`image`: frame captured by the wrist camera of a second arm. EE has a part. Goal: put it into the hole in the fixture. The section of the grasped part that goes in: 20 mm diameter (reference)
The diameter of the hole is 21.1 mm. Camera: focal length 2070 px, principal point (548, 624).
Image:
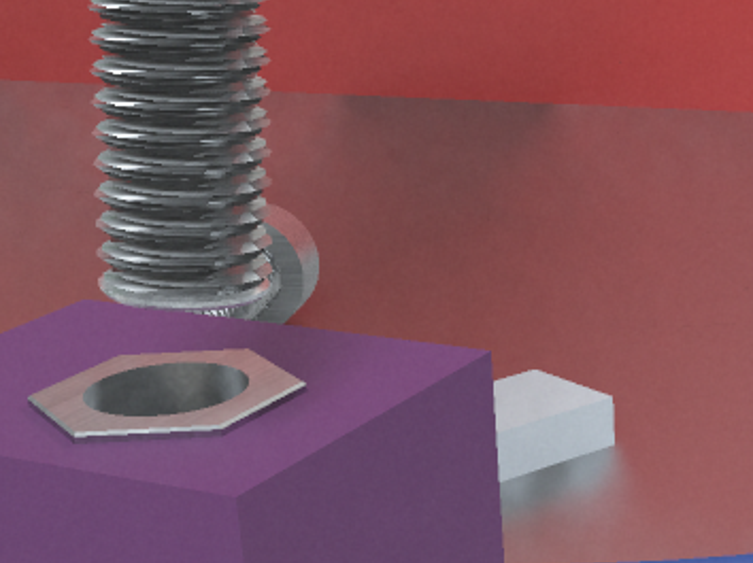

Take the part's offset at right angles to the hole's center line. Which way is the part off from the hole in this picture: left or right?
right
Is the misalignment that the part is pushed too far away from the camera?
No
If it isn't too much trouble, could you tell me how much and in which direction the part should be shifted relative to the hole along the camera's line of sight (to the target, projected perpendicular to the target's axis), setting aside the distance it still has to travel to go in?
20.1 mm away from the camera
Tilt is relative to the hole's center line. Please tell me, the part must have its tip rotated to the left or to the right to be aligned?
To the right.
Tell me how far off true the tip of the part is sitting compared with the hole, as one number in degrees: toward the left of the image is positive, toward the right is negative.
6°
